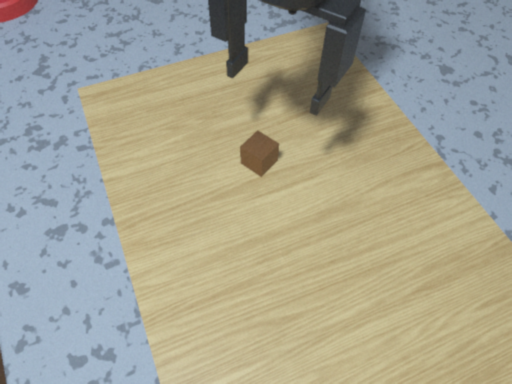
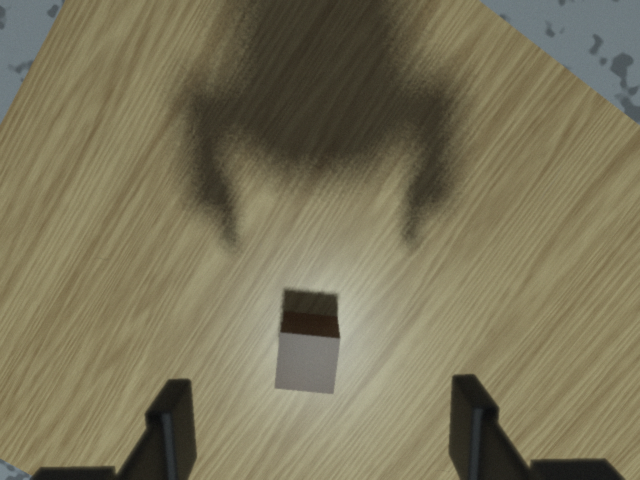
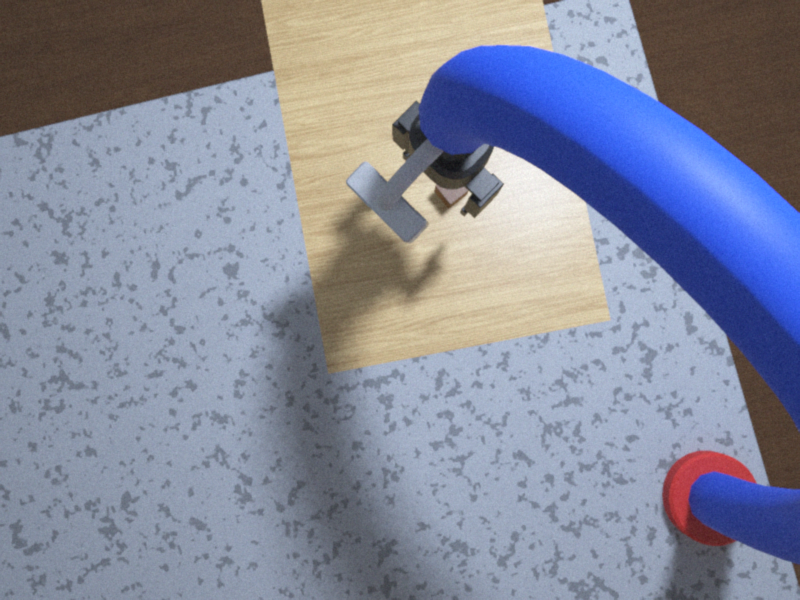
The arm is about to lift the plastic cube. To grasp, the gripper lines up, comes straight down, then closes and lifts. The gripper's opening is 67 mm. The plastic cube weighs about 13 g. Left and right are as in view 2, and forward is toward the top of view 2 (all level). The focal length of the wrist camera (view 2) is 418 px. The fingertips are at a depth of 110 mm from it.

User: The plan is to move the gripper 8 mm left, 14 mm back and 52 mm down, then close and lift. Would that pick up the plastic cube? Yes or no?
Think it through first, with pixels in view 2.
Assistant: Open fingertips: (214, 372) and (386, 369)
Their height above the table: 31 mm
Way in: clear.
Between the pads: nothing. They close 7 mm short of it.
Answer: No

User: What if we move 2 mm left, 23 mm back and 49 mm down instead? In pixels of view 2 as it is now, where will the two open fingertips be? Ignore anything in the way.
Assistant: (228, 396) and (401, 394)

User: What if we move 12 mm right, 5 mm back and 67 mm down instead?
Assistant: (271, 334) and (429, 332)

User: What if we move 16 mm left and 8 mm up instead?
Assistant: (120, 438) and (394, 434)
